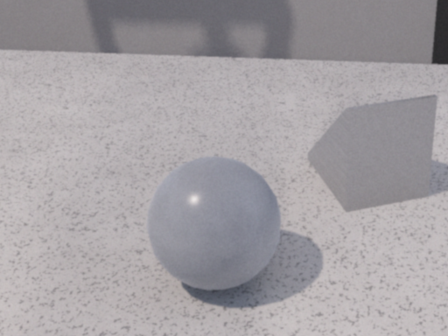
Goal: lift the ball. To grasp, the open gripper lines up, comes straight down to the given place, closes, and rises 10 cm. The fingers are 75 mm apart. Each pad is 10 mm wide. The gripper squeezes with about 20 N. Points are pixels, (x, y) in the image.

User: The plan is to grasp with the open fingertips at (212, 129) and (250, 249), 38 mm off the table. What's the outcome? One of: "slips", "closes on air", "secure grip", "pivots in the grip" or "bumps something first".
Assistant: slips
